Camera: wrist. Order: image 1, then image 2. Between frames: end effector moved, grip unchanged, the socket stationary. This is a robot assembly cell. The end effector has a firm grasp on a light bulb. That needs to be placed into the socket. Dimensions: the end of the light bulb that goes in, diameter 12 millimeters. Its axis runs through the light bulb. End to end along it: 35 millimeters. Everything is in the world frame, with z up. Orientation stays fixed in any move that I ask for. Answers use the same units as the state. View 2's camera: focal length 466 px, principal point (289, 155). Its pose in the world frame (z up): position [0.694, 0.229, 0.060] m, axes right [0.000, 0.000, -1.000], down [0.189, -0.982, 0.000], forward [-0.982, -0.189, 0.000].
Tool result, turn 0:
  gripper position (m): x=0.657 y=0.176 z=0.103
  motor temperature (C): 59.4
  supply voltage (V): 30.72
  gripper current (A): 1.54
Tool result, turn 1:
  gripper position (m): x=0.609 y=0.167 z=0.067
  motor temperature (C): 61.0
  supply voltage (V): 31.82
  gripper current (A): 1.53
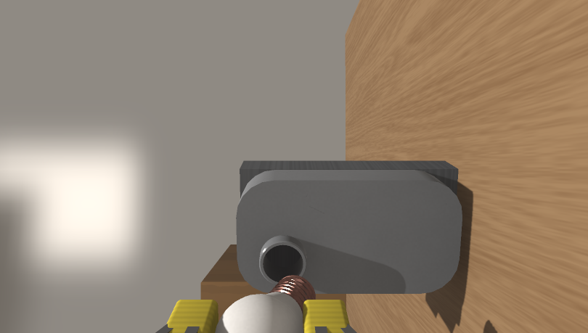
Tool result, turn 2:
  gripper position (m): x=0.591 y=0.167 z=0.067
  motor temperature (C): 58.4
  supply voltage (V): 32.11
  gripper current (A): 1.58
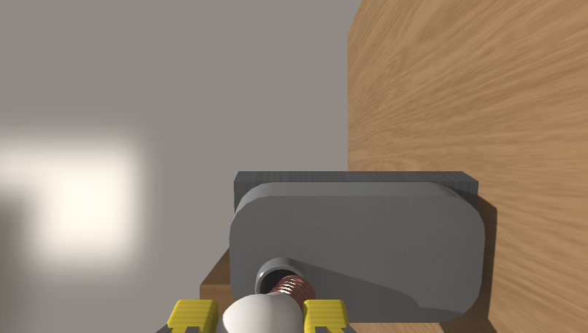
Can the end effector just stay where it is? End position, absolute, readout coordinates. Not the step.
x=0.591 y=0.167 z=0.067
